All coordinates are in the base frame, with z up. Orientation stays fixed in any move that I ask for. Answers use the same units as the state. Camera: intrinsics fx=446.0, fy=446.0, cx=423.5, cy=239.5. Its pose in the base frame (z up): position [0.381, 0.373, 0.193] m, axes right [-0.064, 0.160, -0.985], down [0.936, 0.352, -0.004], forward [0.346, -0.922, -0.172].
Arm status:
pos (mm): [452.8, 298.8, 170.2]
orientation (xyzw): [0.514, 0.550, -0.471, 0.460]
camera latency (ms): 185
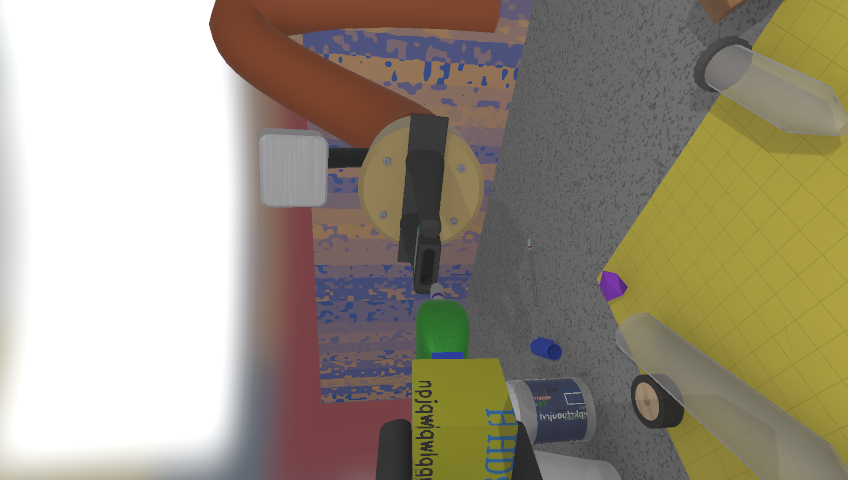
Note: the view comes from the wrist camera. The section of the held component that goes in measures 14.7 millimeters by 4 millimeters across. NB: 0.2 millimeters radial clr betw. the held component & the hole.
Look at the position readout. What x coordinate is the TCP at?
452.8 mm
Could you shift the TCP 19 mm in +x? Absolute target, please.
[471.8, 298.8, 170.2]
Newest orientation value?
[0.514, 0.550, -0.471, 0.460]
